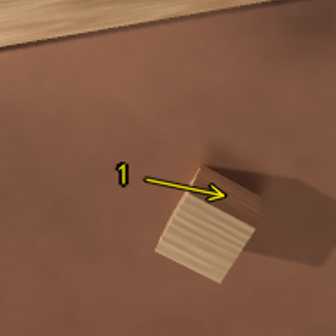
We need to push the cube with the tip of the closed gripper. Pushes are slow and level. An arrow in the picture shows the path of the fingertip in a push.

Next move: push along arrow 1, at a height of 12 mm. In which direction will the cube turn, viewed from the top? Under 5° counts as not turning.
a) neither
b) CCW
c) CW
c
